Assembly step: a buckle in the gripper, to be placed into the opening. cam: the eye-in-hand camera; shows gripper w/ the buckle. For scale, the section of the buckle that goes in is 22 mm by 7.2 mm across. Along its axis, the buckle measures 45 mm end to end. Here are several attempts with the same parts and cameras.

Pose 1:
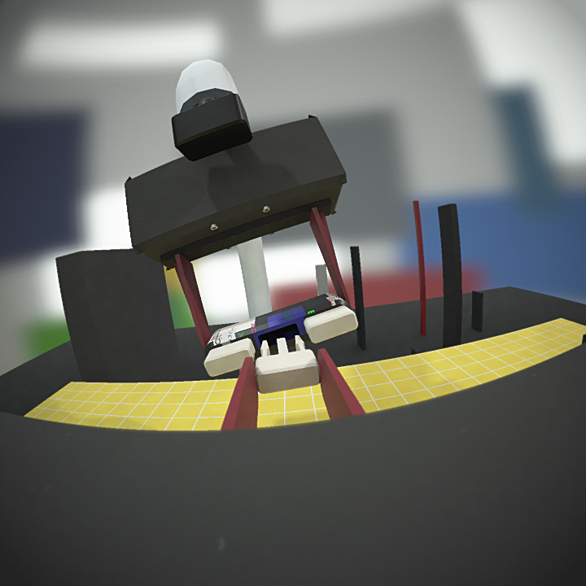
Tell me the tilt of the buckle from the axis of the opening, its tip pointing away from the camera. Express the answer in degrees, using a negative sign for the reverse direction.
0

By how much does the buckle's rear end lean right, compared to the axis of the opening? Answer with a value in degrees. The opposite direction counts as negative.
0
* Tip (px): (281, 344)
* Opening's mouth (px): (279, 336)
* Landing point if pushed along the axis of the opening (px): (280, 339)
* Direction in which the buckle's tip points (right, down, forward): [-0.10, -0.15, 0.98]

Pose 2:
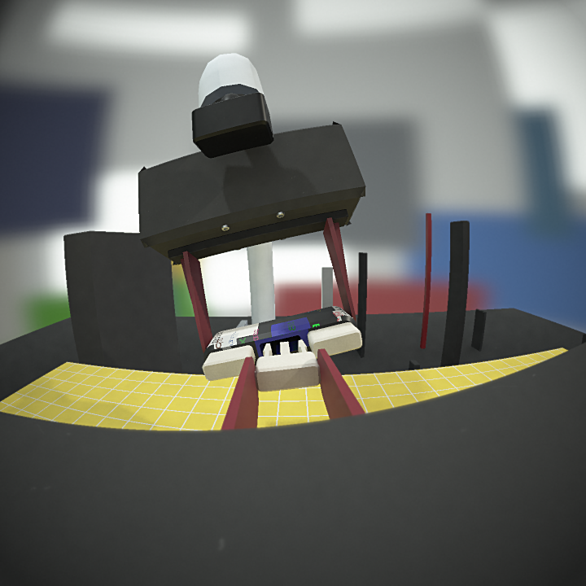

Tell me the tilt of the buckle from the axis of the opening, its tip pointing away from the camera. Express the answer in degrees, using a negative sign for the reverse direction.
+4

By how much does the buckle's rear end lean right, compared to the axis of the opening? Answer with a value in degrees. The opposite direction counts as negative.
0
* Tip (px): (284, 348)
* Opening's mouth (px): (281, 346)
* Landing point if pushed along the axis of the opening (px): (284, 345)
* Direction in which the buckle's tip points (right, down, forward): [-0.05, -0.09, 0.99]

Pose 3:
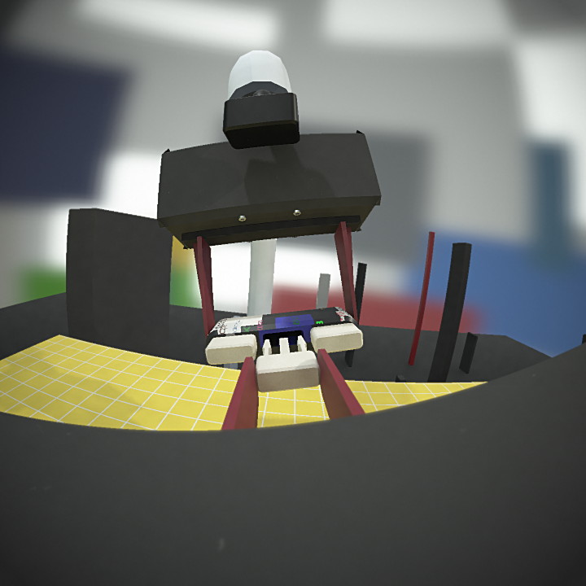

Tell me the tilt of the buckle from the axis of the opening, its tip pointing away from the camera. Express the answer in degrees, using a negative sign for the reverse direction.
0

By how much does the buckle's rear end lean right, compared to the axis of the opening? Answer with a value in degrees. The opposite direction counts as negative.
0
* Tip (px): (284, 344)
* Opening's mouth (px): (283, 338)
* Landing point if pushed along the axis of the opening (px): (283, 338)
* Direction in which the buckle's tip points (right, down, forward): [-0.07, -0.15, 0.99]

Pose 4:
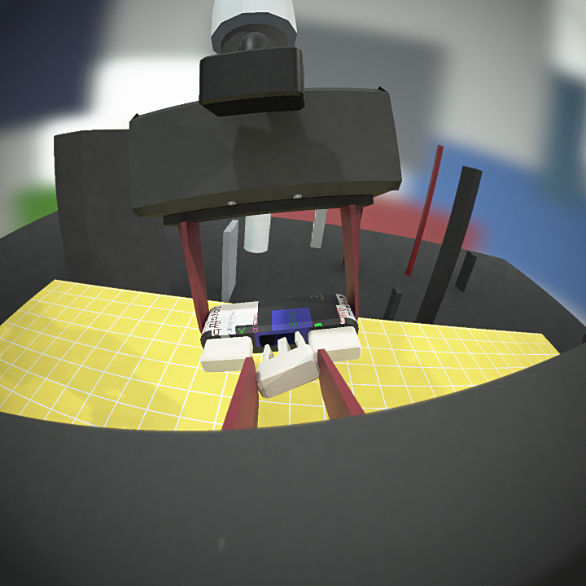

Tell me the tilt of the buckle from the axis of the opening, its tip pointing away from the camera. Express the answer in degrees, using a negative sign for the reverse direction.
+20
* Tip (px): (284, 344)
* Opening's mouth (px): (280, 339)
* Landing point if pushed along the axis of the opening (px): (283, 339)
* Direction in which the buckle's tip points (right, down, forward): [-0.07, -0.15, 0.99]

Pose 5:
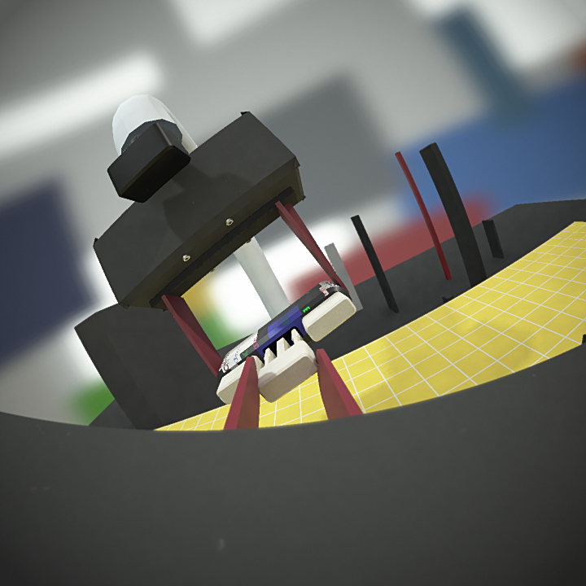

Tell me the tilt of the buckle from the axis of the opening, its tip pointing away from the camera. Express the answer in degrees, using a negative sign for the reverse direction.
0

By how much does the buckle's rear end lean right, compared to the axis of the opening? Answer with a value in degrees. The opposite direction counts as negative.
0
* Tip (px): (283, 344)
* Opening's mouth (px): (282, 343)
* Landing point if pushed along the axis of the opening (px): (283, 343)
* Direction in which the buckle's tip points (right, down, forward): [-0.06, -0.14, 0.99]

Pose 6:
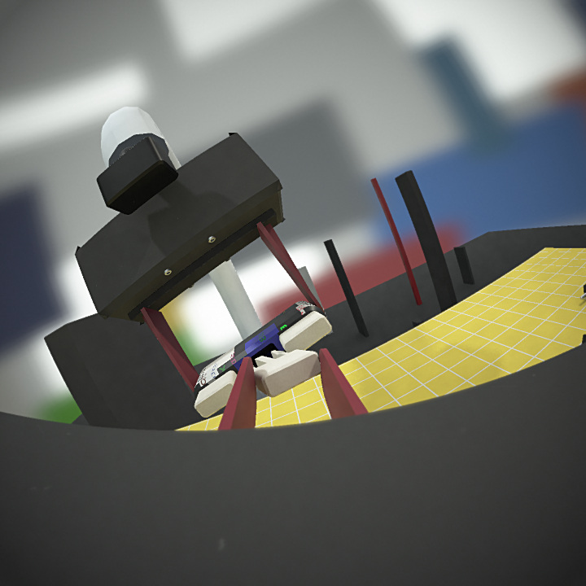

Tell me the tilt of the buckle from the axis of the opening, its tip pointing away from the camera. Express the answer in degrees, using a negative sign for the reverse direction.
+9

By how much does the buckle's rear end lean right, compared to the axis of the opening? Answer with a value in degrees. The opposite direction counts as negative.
+16
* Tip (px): (260, 363)
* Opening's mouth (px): (259, 359)
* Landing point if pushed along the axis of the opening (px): (259, 360)
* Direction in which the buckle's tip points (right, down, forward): [-0.40, 0.13, 0.91]

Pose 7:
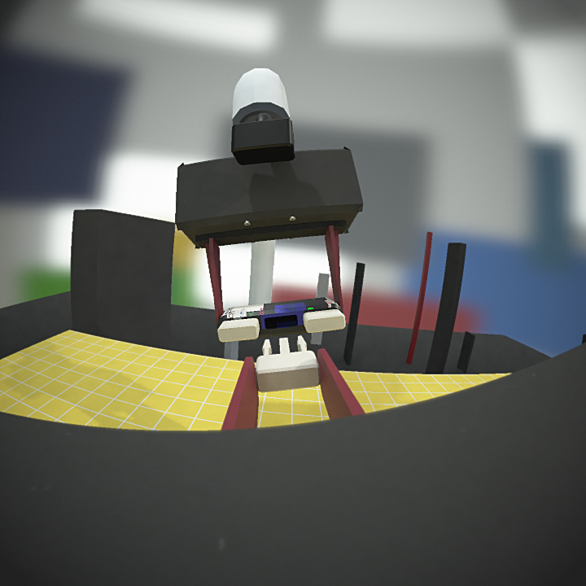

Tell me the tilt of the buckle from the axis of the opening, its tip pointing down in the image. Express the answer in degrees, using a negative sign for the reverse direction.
0

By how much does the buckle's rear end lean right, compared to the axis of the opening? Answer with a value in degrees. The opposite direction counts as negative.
0
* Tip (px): (284, 344)
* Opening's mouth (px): (281, 322)
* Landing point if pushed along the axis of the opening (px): (281, 322)
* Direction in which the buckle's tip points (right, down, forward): [-0.07, -0.15, 0.99]

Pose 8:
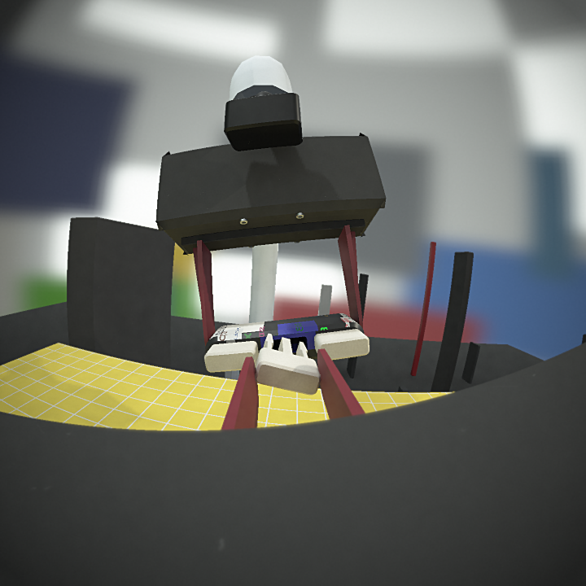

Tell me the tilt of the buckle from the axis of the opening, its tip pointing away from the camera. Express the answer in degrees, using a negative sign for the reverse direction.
-2

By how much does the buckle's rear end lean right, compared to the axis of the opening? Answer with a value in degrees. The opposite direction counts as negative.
0
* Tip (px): (284, 344)
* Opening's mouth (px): (286, 345)
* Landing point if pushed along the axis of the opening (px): (284, 343)
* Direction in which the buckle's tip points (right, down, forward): [-0.07, -0.15, 0.99]
